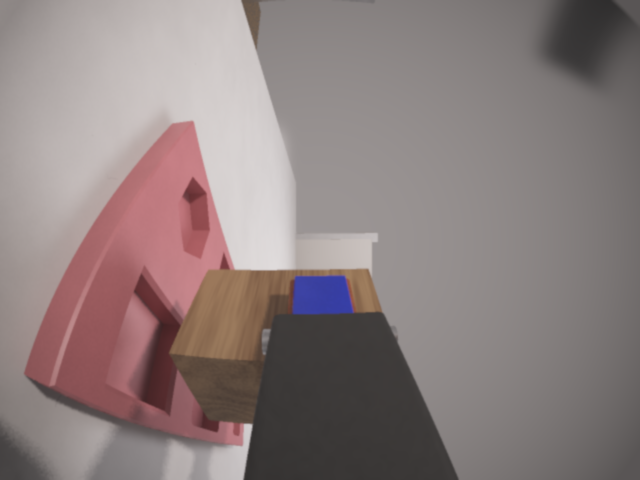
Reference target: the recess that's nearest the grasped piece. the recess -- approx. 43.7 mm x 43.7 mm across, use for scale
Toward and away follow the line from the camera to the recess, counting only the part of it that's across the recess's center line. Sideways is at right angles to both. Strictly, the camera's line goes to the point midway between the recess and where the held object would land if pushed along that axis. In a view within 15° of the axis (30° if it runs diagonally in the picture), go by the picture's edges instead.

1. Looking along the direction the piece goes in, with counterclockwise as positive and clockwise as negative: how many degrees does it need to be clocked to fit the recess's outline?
18°
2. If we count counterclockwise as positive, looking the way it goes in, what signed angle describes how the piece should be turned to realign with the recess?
18°
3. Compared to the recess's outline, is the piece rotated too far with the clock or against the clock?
with
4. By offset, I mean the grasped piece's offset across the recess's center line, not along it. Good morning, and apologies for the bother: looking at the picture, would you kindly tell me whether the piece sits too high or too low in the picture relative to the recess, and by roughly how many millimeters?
Too high, by 3.4 mm
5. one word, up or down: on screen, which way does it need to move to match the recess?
down
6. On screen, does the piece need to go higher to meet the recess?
No
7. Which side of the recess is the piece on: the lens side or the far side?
the far side
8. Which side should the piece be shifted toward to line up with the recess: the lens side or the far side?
the lens side
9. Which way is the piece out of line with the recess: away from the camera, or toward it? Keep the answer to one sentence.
It is out of line away from the camera.
